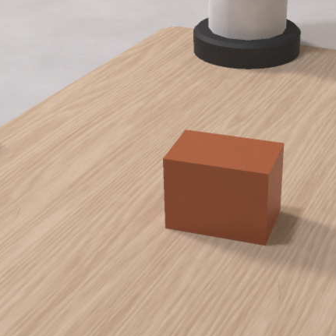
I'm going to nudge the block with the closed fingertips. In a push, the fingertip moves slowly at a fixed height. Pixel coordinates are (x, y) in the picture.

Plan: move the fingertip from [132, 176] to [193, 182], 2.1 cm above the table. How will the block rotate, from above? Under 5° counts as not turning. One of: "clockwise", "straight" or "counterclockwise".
straight

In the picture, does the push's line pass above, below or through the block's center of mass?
Through it

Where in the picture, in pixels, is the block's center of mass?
[224, 186]

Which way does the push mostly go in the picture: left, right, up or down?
right
